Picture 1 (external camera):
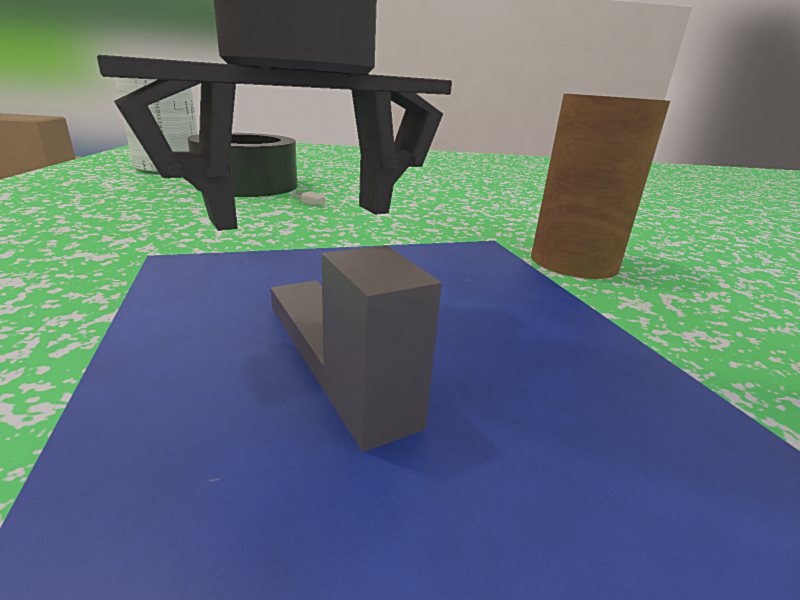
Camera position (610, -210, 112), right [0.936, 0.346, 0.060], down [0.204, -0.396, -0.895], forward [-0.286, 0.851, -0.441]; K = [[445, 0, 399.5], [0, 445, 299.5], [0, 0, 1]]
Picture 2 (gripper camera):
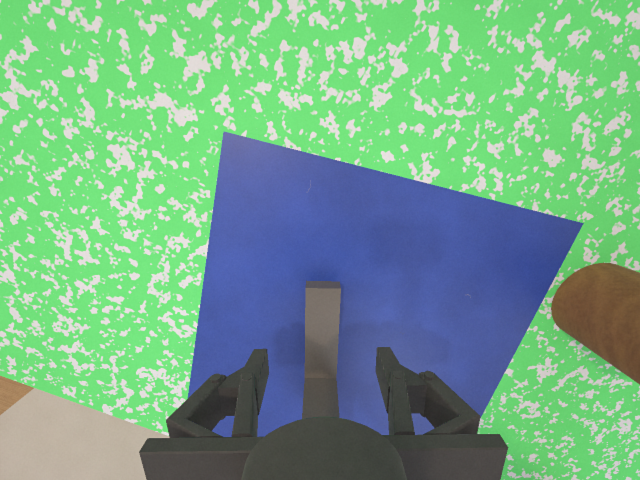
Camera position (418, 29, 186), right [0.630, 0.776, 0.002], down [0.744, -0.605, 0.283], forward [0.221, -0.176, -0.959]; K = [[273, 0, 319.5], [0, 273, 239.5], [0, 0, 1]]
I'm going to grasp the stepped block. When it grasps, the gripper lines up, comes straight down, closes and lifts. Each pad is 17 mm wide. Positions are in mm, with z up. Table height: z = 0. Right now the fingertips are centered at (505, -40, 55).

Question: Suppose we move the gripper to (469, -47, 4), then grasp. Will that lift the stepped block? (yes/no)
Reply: no

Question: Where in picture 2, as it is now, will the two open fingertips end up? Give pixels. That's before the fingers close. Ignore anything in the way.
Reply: (241, 284) and (326, 283)
